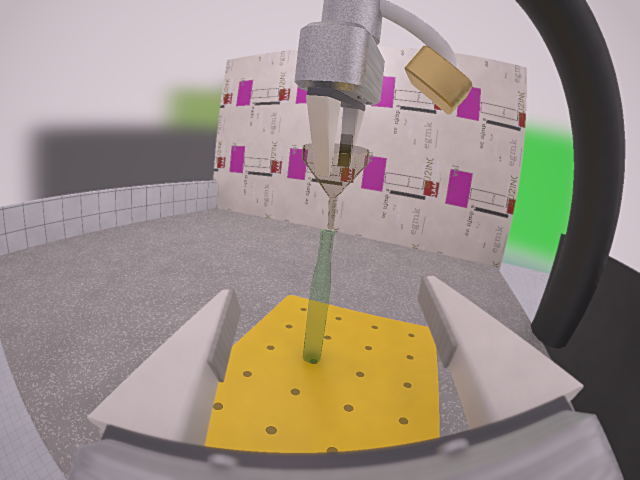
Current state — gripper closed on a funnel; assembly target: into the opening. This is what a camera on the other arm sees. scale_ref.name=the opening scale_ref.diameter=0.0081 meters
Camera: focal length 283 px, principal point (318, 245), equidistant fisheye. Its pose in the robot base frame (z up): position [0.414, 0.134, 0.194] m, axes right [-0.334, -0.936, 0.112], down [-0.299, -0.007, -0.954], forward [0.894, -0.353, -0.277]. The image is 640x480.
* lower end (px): (330, 228)
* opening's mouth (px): (327, 230)
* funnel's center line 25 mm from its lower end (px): (332, 200)
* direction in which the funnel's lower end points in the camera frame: [-0.05, 0.88, 0.48]
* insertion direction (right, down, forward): [-0.11, 0.95, 0.28]
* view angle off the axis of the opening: 77°
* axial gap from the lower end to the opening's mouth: 4.2 mm
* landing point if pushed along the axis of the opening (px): (329, 232)
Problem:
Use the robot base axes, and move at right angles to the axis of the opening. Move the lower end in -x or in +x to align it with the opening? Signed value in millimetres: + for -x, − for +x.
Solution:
-6.7
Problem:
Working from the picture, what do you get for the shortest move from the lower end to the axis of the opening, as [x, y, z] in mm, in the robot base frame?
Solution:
[6.7, -0.7, 0.0]
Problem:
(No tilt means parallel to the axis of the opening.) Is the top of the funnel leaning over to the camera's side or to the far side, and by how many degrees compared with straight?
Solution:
To the camera's side, 12 degrees.
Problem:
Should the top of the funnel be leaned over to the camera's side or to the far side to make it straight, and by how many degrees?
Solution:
To the far side, 12 degrees.
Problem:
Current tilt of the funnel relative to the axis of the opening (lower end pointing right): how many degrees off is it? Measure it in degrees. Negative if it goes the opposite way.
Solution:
3
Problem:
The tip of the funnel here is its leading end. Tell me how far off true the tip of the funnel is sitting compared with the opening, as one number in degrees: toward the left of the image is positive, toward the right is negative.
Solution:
-3°
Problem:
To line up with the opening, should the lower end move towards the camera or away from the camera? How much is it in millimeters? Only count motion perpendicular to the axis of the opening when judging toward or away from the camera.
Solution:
Unclear from this view: probably between 5.0 mm towards and 11.0 mm away. I'd look again from closer, or from another side.
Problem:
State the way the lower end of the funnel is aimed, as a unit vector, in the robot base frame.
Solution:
[0.18, -0.13, -0.98]
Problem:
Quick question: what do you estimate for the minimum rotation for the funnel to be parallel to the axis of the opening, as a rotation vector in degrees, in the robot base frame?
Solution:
[7, 10, 0]
